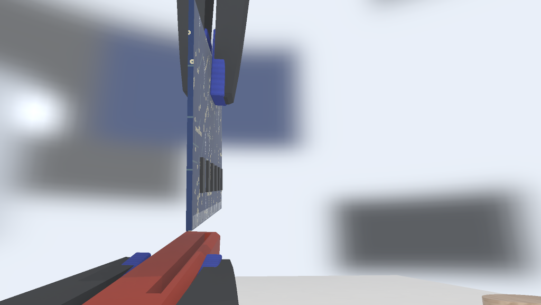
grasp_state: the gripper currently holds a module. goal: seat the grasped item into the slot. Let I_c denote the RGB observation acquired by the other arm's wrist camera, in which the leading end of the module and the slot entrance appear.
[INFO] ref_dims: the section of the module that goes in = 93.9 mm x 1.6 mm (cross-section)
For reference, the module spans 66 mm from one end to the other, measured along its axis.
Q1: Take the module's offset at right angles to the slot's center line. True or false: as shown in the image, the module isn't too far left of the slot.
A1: True
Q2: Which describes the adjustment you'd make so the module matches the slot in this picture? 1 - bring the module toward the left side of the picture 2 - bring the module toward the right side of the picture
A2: 1
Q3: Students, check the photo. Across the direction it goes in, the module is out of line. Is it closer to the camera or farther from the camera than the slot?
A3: Farther
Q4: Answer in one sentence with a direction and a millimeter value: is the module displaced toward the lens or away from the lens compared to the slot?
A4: It is displaced 14 mm away from the lens.
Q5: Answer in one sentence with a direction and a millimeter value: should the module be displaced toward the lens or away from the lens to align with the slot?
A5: It should be displaced 14 mm toward the lens.
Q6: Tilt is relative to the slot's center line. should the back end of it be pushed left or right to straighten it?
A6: right
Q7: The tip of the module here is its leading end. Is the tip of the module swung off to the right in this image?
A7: Yes.
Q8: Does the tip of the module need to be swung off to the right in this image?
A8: No.
